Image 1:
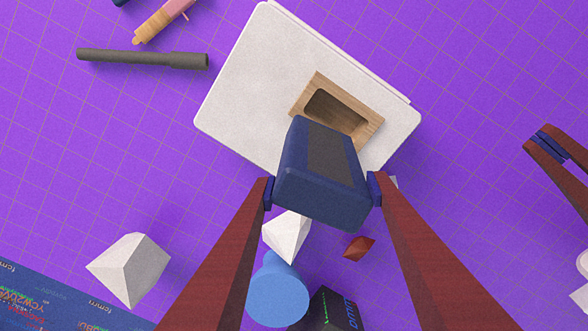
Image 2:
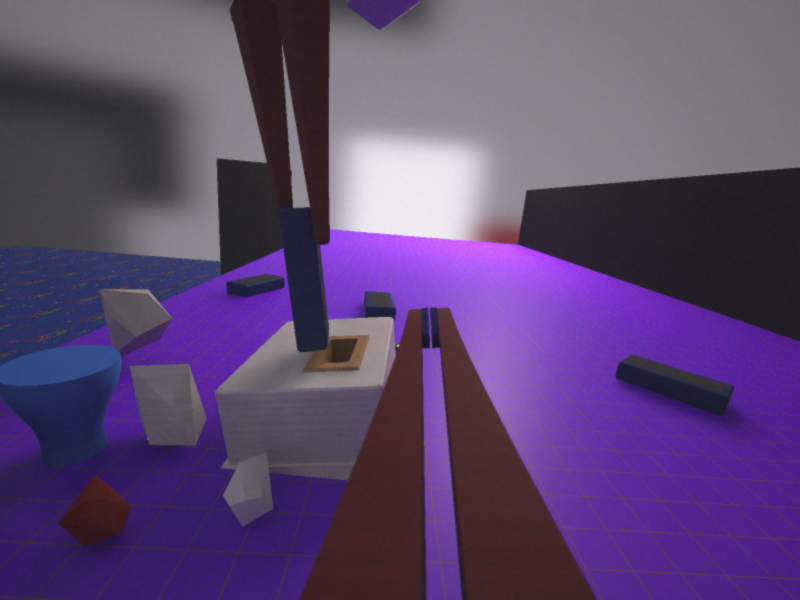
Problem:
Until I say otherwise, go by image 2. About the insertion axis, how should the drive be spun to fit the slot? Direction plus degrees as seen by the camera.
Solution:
CW 10.8°
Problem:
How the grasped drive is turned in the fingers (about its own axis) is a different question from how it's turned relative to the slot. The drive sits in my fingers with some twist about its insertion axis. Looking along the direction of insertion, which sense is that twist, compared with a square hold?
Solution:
Clockwise
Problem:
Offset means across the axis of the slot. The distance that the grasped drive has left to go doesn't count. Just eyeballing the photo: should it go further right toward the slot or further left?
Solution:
It should go further right.
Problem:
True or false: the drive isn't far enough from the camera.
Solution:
False
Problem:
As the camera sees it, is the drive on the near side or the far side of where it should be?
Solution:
the far side
